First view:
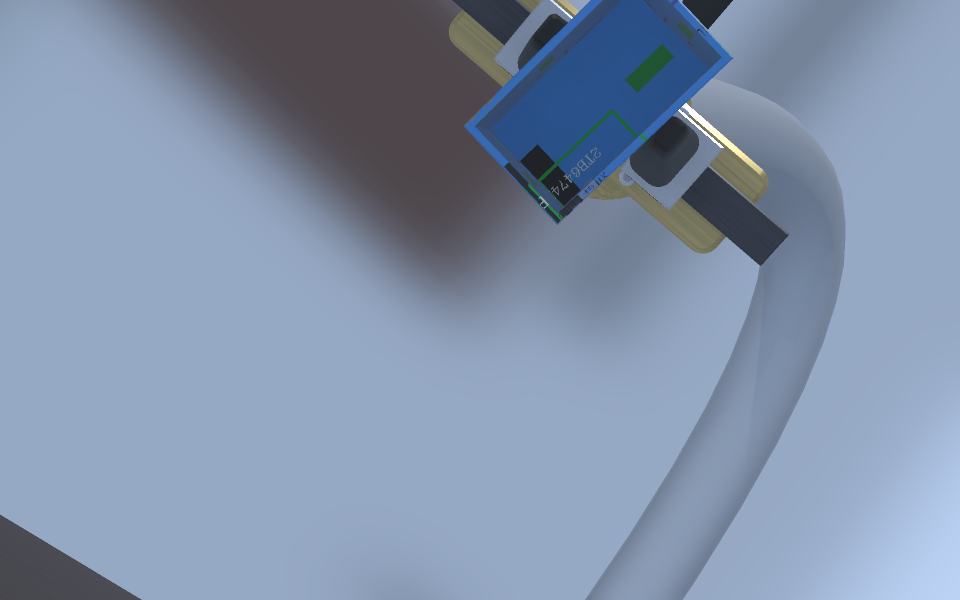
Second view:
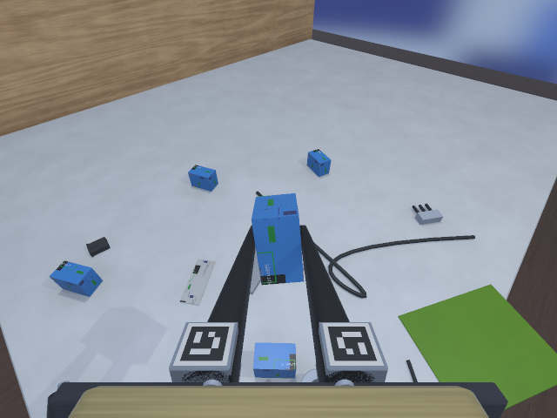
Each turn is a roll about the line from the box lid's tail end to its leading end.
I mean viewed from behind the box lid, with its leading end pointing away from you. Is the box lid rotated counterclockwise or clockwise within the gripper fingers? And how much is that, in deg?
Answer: Counterclockwise, 5.7°
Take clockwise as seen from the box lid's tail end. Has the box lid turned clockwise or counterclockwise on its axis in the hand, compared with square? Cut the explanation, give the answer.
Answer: Counterclockwise
